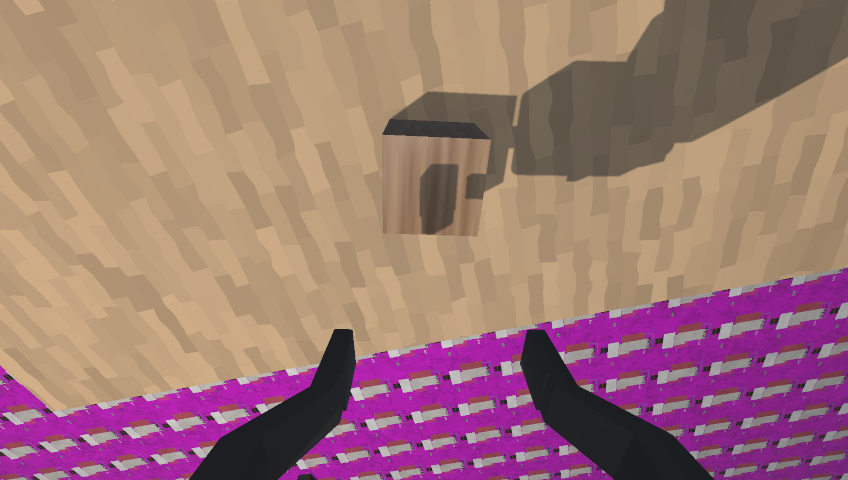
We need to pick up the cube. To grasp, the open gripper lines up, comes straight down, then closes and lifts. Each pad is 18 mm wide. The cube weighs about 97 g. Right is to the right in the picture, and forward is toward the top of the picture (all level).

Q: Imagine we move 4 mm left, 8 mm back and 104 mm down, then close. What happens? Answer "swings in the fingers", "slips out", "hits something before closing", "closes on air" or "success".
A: closes on air

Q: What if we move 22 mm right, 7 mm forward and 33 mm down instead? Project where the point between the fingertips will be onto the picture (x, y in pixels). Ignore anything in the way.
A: (483, 283)

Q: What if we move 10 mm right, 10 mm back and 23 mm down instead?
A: (456, 326)

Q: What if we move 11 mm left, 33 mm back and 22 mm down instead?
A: (412, 363)

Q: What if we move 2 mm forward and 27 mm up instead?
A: (444, 407)

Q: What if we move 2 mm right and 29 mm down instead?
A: (439, 300)

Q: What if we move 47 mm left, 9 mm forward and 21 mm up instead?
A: (297, 376)

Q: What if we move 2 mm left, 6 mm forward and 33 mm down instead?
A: (430, 284)

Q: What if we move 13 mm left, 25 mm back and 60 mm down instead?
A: (409, 302)
